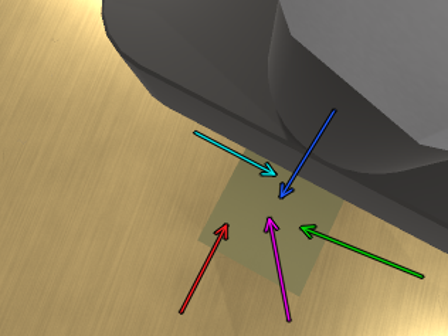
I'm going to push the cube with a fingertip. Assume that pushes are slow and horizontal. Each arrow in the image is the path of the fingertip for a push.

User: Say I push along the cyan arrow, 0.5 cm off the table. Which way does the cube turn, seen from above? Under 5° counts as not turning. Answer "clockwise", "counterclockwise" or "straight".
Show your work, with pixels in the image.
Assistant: The push goes from (195, 132) to (274, 174).
In the image, it goes mostly right.
The center of mass is at (270, 214).
The push's line passes above the center of mass.
Pushing right, above the center of mass, turns it clockwise.
Answer: clockwise
